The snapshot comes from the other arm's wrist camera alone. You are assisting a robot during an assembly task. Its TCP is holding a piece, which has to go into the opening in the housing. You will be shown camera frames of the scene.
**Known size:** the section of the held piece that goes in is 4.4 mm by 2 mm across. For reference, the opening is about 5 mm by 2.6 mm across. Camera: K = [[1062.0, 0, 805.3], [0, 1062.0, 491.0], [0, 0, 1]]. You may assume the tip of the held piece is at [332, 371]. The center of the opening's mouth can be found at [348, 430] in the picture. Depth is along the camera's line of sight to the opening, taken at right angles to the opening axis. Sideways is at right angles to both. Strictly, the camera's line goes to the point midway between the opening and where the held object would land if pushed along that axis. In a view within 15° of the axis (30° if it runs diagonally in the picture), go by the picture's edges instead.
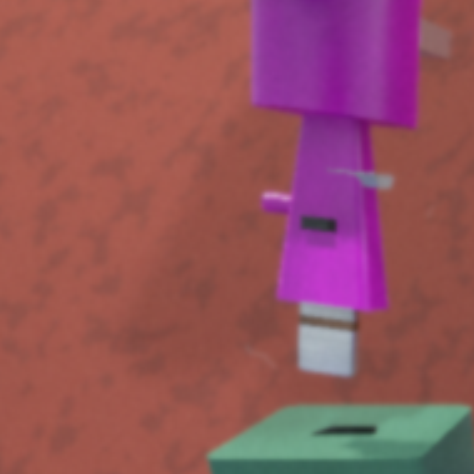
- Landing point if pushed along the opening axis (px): [342, 434]
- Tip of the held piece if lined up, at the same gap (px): [337, 367]
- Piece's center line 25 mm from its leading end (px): [338, 30]
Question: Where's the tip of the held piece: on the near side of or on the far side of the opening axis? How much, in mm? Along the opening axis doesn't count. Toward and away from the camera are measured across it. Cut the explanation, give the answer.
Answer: Near side, 1 mm
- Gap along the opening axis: 5 mm
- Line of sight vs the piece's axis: 81 degrees
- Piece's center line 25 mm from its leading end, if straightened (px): [275, 21]
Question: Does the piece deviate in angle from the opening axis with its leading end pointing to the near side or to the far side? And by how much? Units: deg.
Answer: Near side, 4 degrees
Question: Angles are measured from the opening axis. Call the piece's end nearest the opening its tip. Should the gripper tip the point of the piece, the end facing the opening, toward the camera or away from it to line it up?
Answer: Away from it
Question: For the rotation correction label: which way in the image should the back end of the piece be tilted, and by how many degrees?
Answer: Left, 9°
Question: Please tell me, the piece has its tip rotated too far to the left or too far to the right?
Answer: Too far to the left.
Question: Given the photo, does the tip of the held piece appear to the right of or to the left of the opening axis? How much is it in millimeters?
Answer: 0 mm
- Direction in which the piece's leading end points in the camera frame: [-0.12, 0.97, 0.23]
